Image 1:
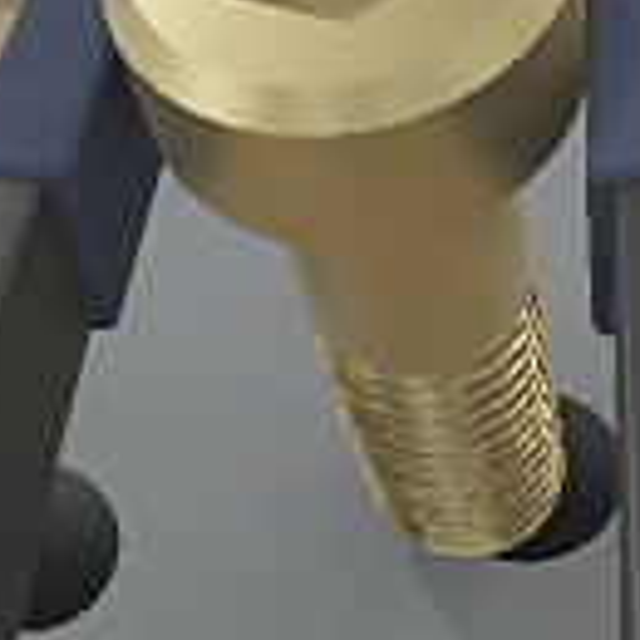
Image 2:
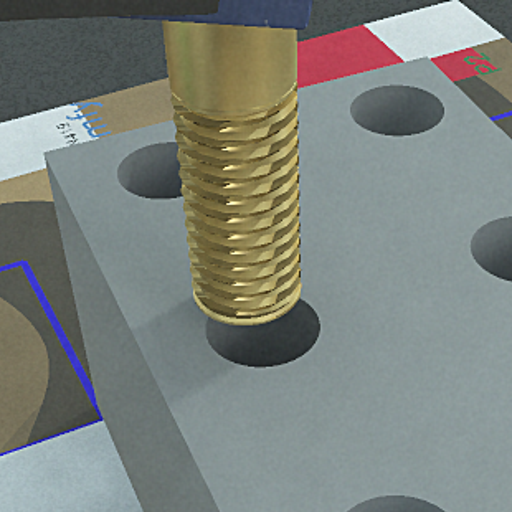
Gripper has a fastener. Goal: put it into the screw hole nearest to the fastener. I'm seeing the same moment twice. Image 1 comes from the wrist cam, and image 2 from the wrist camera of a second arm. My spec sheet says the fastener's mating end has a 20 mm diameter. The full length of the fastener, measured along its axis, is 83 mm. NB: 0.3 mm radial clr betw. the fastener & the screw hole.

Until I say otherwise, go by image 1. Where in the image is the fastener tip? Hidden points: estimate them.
[469, 474]

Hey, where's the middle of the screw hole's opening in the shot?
[526, 474]

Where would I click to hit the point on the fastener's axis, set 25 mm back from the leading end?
[439, 362]

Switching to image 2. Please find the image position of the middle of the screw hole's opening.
[262, 327]

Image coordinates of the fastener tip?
[247, 292]

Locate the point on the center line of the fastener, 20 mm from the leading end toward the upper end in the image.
[240, 197]

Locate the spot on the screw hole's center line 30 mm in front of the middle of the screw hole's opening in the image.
[256, 183]

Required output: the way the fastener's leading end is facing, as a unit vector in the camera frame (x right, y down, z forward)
[0.05, 0.65, 0.76]

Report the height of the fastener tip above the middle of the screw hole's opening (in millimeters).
3.8

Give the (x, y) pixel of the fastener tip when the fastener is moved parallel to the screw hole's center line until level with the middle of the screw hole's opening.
[247, 308]

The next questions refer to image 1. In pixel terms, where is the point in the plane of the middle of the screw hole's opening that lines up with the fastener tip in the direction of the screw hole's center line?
[472, 488]

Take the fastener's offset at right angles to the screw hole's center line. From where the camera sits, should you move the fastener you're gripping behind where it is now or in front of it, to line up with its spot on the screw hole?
Behind

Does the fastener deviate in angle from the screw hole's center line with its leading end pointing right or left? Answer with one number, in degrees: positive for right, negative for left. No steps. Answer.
1

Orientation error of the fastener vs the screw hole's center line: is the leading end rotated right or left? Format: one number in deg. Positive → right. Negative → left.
1

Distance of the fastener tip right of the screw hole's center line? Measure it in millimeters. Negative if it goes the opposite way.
-5.8

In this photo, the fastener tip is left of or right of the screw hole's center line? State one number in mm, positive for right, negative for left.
-5.8

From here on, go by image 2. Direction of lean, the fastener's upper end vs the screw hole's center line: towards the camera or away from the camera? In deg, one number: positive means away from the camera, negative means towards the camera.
1

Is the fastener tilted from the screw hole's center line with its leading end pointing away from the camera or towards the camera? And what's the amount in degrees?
1° towards

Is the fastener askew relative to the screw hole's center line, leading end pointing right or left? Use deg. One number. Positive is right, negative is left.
0
